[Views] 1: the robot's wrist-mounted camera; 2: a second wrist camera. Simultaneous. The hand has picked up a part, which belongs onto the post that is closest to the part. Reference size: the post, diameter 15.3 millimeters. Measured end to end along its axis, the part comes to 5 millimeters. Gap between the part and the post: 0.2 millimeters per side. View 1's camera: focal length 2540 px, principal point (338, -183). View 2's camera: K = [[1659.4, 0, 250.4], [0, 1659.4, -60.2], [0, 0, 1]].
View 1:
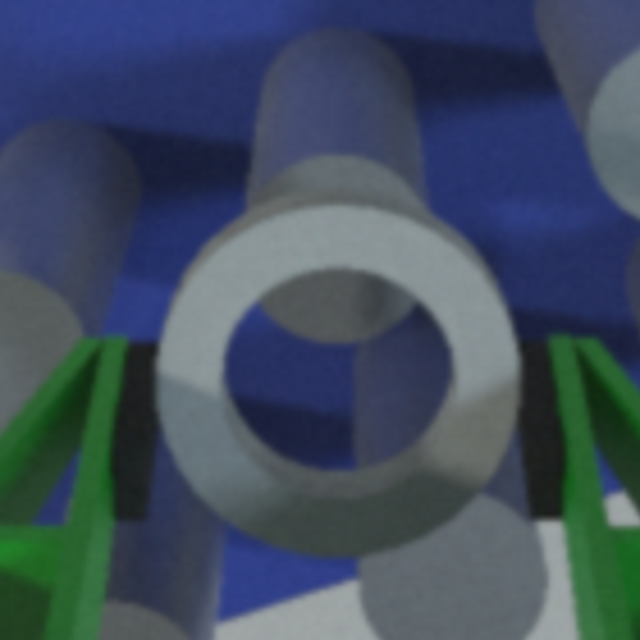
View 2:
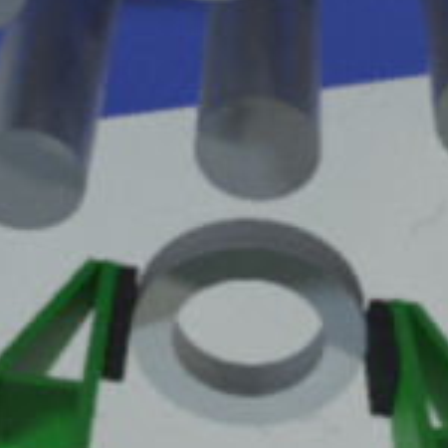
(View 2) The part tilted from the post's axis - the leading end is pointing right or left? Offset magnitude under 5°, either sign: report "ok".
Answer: ok

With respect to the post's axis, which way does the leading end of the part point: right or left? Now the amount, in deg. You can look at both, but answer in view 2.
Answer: 0°
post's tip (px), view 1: (337, 249)
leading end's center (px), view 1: (338, 359)
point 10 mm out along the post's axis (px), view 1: (336, 285)
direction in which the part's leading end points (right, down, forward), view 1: [0.00, -0.11, 0.99]
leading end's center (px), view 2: (249, 307)
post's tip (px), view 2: (257, 150)
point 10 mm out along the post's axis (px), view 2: (255, 202)
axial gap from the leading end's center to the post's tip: 0.0276 m
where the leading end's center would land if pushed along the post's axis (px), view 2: (256, 150)
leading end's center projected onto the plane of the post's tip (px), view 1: (338, 248)
